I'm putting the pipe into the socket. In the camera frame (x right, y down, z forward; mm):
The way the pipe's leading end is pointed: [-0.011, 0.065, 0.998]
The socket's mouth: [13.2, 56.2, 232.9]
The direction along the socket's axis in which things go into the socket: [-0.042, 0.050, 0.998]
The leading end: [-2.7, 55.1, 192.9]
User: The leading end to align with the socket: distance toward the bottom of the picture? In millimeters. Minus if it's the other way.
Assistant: -1
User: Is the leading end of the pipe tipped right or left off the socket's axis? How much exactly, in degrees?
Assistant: 2° right
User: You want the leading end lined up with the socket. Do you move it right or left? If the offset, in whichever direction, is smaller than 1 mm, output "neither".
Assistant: right
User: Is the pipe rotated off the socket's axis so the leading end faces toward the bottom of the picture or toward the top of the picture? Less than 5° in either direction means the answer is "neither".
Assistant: neither
